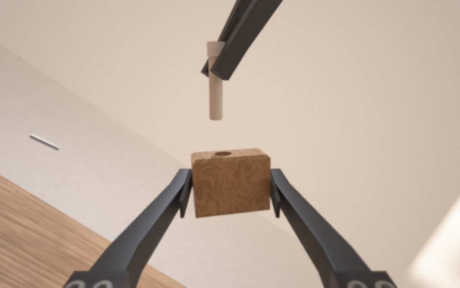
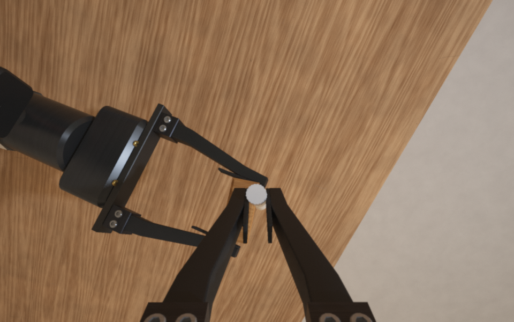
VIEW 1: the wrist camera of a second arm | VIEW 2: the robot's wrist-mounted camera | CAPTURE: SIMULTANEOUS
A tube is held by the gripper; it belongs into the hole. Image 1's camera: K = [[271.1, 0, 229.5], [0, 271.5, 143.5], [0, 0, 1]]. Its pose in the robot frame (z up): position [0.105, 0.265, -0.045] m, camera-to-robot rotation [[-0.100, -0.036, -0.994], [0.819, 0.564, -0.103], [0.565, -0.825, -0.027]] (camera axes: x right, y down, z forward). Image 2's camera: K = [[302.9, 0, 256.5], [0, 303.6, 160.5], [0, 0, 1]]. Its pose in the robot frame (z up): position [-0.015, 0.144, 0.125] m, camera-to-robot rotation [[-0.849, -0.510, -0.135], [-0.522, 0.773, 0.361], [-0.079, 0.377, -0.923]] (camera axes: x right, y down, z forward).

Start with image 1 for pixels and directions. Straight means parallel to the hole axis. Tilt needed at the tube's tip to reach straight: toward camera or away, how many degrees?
Toward, 4°
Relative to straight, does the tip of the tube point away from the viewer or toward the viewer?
away
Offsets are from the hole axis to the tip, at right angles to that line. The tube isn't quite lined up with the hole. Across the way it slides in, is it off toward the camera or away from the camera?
away
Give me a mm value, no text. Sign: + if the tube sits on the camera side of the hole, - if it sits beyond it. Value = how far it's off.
-13.5
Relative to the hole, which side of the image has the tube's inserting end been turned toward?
Left
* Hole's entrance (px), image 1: (223, 153)
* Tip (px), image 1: (216, 119)
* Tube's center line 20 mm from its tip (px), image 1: (215, 85)
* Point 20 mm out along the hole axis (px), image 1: (222, 118)
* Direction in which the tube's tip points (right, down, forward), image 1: [-0.01, 0.96, 0.28]
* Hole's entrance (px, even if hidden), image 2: (240, 204)
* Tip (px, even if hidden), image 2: (261, 203)
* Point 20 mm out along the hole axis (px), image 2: (239, 201)
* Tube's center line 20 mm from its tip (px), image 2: (259, 199)
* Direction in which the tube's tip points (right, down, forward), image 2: [0.07, 0.25, 0.97]
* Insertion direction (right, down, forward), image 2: [0.00, 0.25, 0.97]
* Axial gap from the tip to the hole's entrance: 0.0180 m
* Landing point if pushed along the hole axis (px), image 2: (260, 206)
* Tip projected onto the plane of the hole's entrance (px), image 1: (217, 148)
